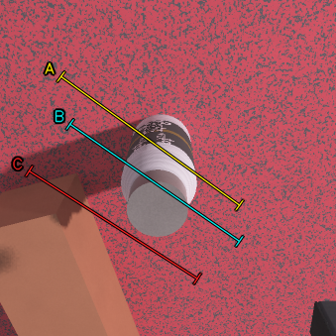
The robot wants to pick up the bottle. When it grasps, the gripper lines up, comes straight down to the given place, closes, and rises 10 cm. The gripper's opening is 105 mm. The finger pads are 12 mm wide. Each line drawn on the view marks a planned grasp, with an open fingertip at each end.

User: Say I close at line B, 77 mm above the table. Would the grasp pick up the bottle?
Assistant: Yes.
